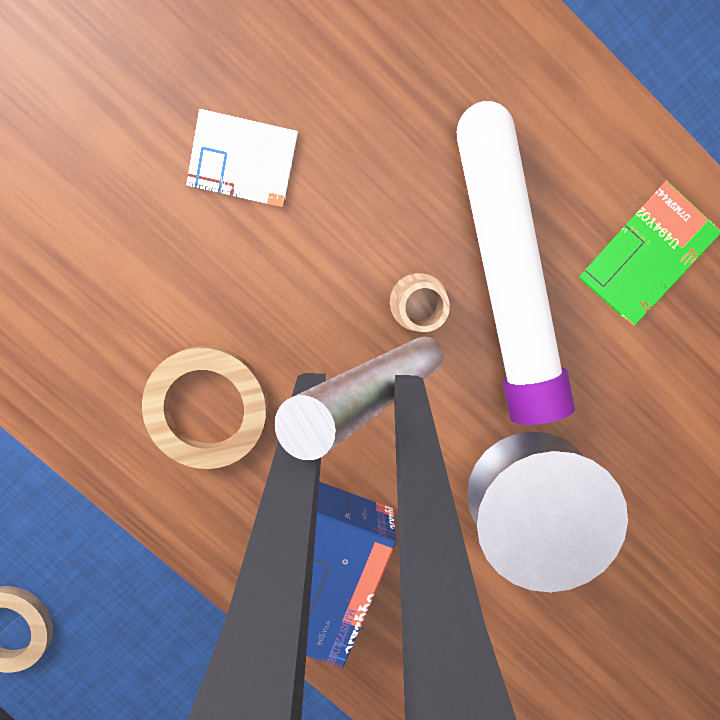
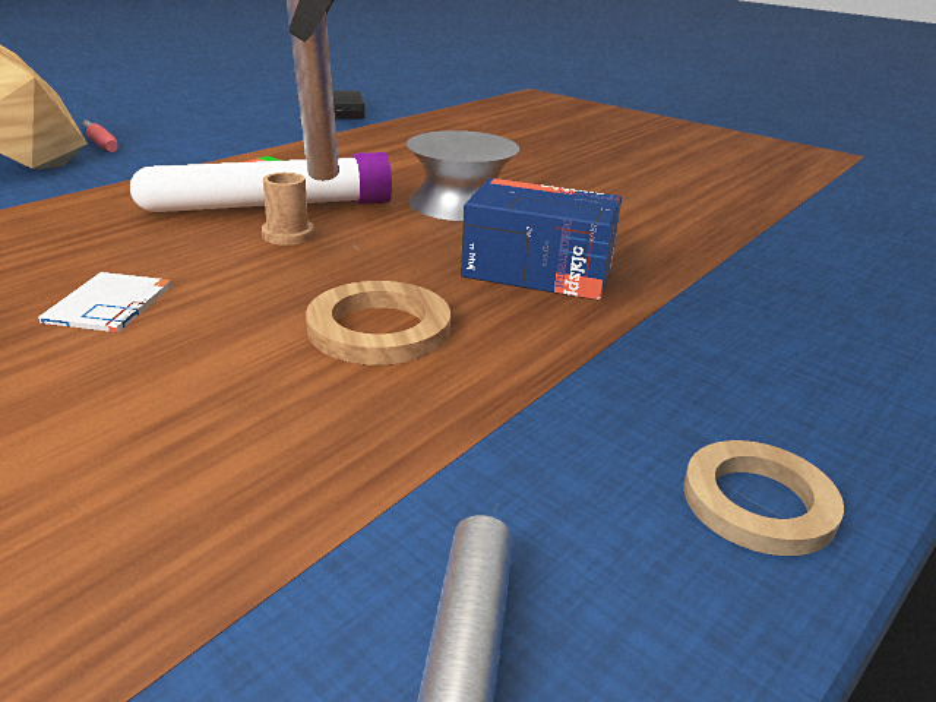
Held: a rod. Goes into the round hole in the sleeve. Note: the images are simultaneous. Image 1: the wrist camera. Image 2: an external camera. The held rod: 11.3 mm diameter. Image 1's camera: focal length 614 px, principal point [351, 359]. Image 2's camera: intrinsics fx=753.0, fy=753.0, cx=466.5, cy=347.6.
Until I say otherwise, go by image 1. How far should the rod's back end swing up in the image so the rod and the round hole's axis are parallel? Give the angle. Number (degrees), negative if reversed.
-1

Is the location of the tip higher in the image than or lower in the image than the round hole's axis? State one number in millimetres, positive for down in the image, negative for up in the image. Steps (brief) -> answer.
Tip at [425, 355], round hole at [424, 307]
Gap along the axis ≈ 3.0 mm
Pushed straight in, it lands at [424, 353]
Its miss has a component of 46.6 px down in the image
Scale that way ≈ 3.29 px/mm
Offset = 46.6 / 3.29 = 14.2 mm
So: 14.2

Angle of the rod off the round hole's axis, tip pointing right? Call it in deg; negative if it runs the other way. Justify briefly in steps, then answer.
Tip at [425, 355]
50 mm back along its center line: [371, 387]
If it were straight, that would be at [447, 392]
The difference has a component of 75.4 px left
At about 4.52 px/mm, that's 75.4 / 4.52 = 16.7 mm
Its back end leans asin(16.7 / 50) = 20° that way, so its tip points right
So: 20

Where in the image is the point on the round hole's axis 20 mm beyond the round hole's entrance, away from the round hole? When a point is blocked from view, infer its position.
[431, 313]

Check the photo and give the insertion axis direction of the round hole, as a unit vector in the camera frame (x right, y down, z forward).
[0.02, -0.17, 0.99]

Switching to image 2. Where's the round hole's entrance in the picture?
[284, 178]

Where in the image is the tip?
[323, 171]

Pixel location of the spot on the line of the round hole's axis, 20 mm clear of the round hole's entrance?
[279, 122]

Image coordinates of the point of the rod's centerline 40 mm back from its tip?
[312, 68]

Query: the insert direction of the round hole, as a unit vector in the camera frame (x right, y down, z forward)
[-0.05, 0.86, 0.50]

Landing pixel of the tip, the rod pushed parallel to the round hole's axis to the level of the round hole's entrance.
[323, 179]
